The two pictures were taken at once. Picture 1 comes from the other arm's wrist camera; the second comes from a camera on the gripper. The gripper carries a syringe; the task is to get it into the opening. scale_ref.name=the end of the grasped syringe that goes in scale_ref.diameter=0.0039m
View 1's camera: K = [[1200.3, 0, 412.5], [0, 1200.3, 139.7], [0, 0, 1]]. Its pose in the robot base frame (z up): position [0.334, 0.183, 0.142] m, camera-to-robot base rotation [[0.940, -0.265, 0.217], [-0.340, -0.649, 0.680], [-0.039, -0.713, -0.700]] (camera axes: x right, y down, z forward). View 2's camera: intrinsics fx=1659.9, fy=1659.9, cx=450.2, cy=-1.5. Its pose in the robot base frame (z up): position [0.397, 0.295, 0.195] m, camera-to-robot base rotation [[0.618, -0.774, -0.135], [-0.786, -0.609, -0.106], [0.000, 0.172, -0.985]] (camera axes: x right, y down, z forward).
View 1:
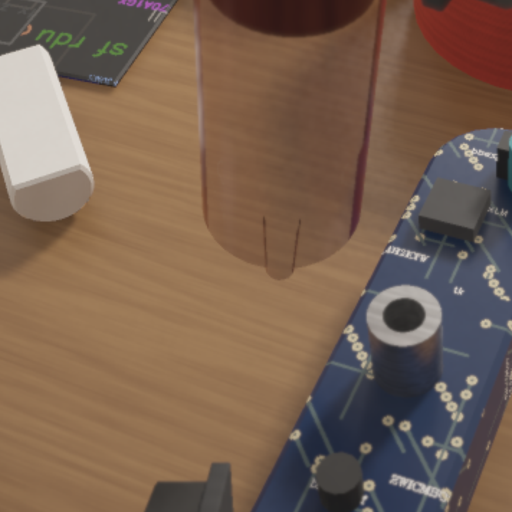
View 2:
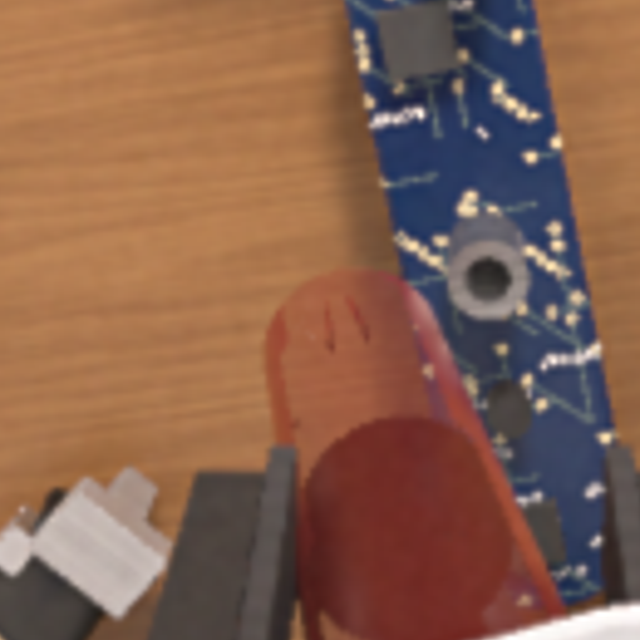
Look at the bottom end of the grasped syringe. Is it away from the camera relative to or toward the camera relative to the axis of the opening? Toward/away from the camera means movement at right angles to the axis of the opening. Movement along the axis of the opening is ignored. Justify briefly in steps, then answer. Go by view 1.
View 1: leading end at (279, 268), opening at (404, 315)
View 2: leading end at (339, 308), opening at (488, 279)
Let g be the gap along the axis, d the offset away from view 1's camera, and s the offset to the right in view 1
s ≈ -12.7 mm
In view 1 it looks 6.1 mm out along the axis: 0.61 g + 0.79 d + 0.06 s = 6.1
In view 2 it looks 1.9 mm out along the axis: 0.33 g - 0.76 d - 0.56 s = 1.9
Solving: g = 1.5 mm, d = 7.5 mm
=> away
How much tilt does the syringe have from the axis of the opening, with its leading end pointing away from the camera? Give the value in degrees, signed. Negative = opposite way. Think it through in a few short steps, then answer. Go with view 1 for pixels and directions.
Leading end at (279, 268)
30 mm back along its center line: (287, 80)
If it were straight, that would be at (241, 61)
The difference has a component of 21.6 px toward the camera
At about 7.08 px/mm, that's 21.6 / 7.08 = 3.1 mm
Its rear end leans asin(3.1 / 30) = 6° that way, so its leading end points away from the camera
=> +6
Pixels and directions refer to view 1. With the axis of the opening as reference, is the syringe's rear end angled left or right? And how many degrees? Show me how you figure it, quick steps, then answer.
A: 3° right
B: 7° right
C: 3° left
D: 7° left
Leading end at (279, 268)
30 mm back along its center line: (287, 80)
If it were straight, that would be at (241, 61)
The difference has a component of 43.0 px right
At about 10.95 px/mm, that's 43.0 / 10.95 = 3.9 mm
Its rear end leans asin(3.9 / 30) = 7° that way, so its leading end points left
=> B
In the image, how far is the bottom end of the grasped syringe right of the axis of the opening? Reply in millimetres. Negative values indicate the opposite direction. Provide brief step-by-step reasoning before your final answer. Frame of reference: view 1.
Leading end at (279, 268), opening at (404, 315)
Gap along the axis ≈ 1.5 mm
Pushed straight in, it lands at (281, 277)
Its miss has a component of 116.6 px left
Scale that way ≈ 9.19 px/mm
Offset = 116.6 / 9.19 = 12.7 mm
=> -12.7
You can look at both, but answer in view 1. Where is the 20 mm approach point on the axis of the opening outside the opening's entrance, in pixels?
(394, 187)
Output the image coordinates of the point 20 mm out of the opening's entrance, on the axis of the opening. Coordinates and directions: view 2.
(493, 357)
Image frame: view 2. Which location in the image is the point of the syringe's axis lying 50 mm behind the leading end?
(412, 560)
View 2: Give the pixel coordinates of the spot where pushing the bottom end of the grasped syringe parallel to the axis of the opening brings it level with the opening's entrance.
(340, 303)
